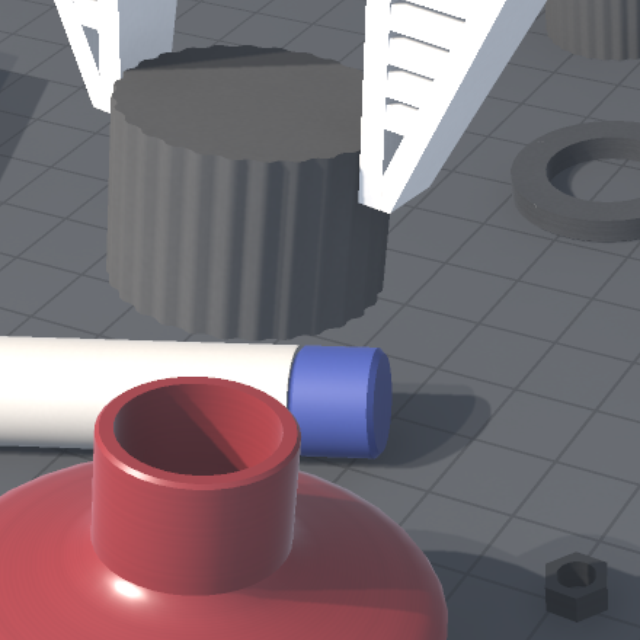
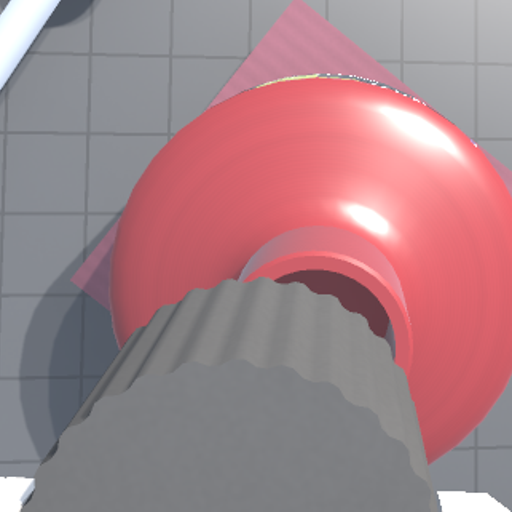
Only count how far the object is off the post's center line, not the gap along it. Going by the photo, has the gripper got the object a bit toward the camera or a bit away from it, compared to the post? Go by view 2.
A bit away from the camera, 1.2 mm.

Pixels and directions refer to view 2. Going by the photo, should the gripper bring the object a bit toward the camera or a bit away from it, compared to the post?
A bit toward the camera, 1.2 mm.

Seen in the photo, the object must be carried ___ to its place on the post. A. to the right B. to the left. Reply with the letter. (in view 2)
A

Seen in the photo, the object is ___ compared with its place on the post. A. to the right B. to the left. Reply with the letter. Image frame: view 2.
B

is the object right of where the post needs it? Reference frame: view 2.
no
